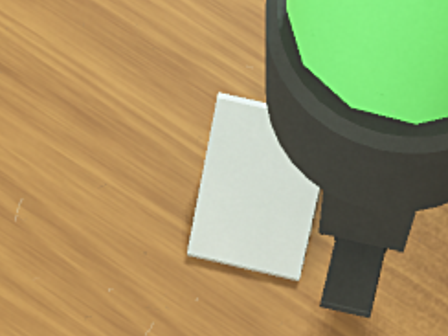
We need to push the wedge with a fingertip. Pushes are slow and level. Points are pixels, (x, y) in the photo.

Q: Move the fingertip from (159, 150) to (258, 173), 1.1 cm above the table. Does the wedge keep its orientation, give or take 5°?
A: Yes
